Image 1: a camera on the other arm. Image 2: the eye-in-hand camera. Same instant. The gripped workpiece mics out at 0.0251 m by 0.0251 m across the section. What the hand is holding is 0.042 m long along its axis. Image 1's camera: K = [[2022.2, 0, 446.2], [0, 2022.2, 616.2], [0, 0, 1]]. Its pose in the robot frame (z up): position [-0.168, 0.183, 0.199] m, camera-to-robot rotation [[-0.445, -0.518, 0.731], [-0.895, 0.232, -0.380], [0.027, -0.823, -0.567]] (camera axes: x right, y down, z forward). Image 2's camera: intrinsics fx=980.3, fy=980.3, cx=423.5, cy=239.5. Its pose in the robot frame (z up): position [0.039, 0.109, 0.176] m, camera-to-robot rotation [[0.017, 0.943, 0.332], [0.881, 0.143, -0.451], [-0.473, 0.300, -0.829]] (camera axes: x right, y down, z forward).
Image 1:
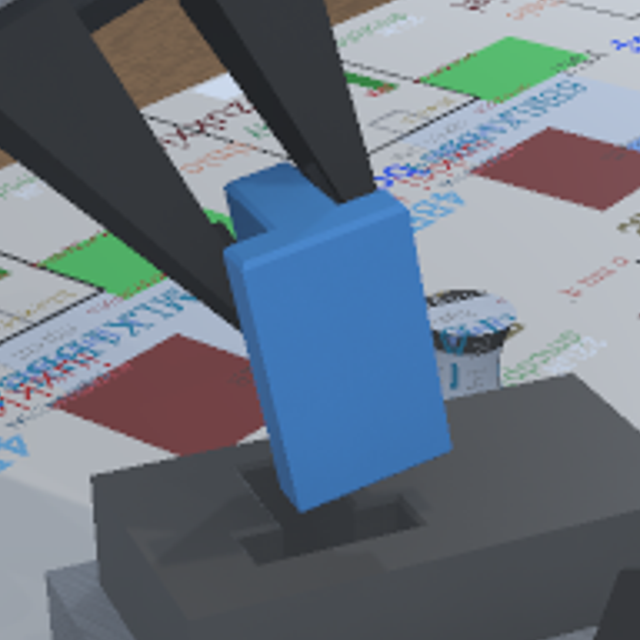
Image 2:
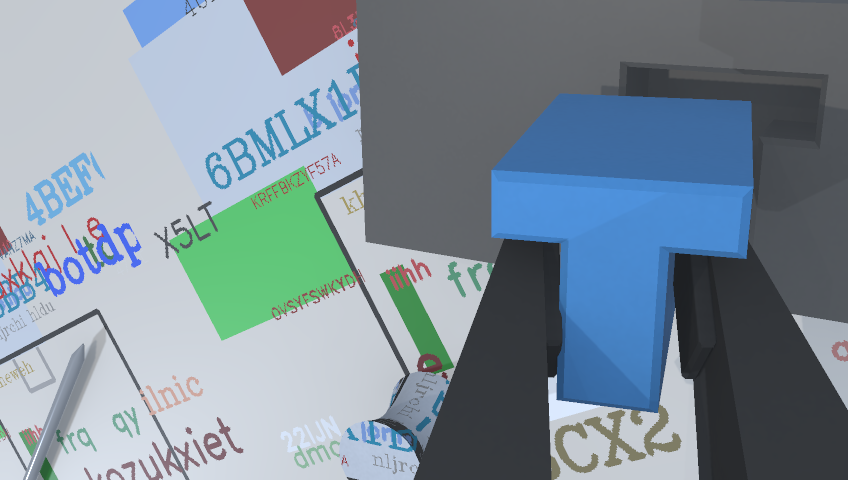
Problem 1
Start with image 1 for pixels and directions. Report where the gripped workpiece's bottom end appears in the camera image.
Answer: [343, 446]
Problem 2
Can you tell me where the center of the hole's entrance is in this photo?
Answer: [306, 500]
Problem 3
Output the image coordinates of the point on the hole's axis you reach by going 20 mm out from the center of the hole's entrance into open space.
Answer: [304, 383]
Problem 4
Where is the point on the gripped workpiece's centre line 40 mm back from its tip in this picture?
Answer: [292, 213]
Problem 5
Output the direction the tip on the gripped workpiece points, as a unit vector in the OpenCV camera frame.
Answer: [0.15, 0.77, 0.63]
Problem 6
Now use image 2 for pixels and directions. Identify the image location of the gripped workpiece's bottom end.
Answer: [647, 185]
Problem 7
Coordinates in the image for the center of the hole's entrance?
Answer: [711, 166]
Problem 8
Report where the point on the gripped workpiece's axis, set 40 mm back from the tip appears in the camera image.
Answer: [613, 293]
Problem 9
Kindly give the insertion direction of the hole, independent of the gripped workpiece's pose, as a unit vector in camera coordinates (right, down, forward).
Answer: [0.47, -0.30, 0.83]
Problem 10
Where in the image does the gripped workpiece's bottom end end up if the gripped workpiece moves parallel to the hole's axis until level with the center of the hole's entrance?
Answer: [661, 173]
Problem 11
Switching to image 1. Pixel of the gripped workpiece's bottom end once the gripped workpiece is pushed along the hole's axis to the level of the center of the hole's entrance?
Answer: [343, 484]
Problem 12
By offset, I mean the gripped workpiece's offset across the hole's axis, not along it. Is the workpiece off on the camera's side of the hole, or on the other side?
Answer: the other side
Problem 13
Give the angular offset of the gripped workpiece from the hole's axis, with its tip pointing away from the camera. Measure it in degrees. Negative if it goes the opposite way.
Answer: +4
